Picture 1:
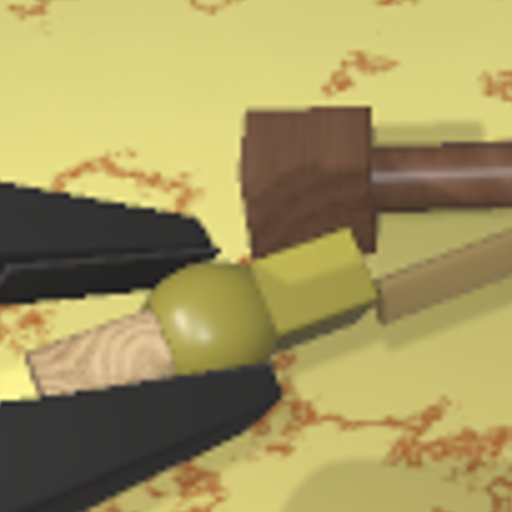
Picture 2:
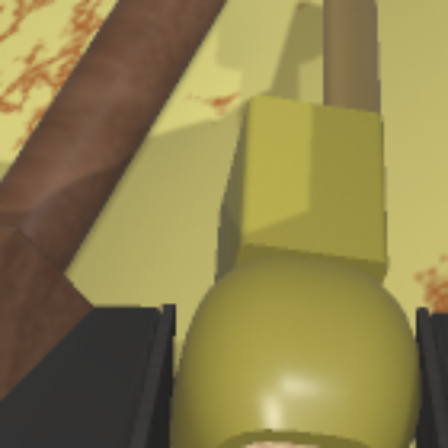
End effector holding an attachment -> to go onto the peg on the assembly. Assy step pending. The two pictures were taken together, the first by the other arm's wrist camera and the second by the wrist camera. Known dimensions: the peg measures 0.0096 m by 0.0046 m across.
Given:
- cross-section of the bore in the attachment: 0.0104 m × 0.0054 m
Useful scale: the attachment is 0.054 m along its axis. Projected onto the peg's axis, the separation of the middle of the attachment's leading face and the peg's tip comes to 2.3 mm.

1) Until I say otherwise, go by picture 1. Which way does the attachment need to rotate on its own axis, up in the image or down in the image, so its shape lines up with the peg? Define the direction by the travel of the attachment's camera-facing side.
Up
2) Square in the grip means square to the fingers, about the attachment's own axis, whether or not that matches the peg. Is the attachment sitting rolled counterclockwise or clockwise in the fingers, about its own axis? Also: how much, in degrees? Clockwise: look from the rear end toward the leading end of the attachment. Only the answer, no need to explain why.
Clockwise, 11°
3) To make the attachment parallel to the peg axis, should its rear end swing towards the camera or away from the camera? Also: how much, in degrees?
0°
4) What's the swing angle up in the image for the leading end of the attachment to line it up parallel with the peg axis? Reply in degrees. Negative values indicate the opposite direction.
0
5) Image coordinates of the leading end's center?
(353, 276)
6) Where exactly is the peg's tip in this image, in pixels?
(378, 302)
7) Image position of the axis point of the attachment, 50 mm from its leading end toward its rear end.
(66, 381)
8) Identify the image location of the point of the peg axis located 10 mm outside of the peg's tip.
(324, 323)
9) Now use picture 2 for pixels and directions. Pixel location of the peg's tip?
(354, 158)
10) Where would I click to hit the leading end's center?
(298, 165)
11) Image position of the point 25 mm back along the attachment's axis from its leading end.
(294, 387)
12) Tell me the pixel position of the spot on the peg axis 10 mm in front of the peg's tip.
(356, 238)
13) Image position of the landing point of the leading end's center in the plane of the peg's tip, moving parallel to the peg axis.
(299, 148)
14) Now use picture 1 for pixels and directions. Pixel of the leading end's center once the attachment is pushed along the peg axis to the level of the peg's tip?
(366, 271)
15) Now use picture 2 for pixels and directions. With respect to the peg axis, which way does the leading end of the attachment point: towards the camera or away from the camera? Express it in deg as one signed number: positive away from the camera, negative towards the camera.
0
